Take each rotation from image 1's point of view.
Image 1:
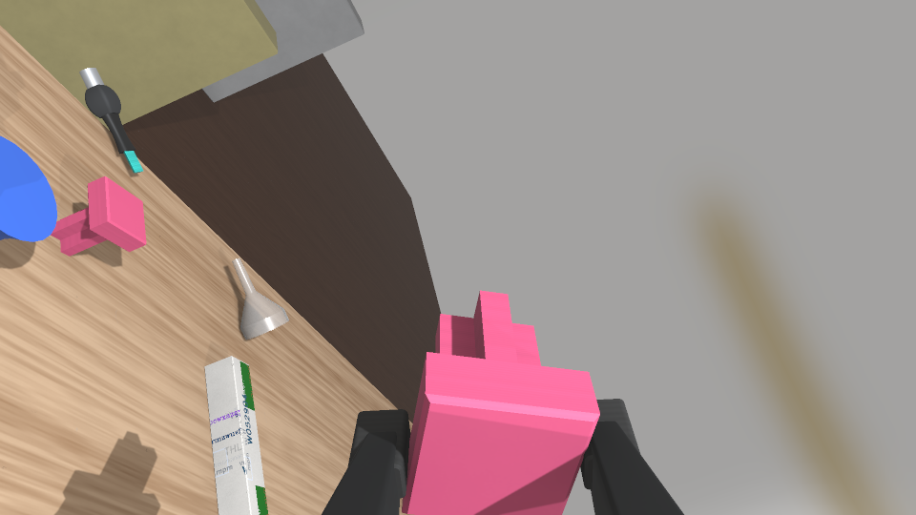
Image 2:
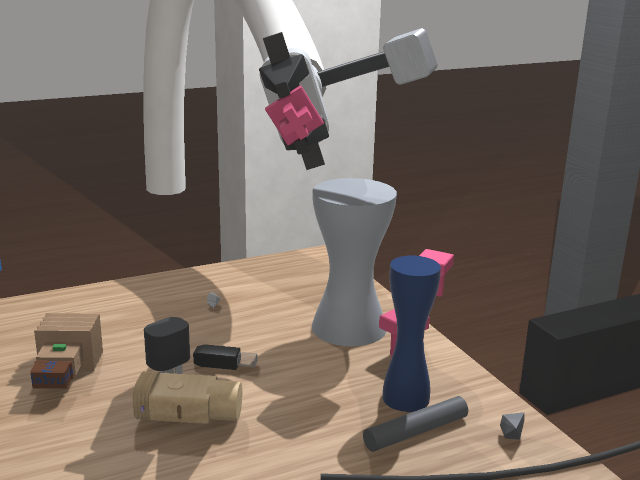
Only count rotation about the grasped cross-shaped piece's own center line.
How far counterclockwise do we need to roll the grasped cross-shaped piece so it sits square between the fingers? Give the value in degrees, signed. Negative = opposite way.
+14
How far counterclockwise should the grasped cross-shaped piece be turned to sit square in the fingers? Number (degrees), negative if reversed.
+14
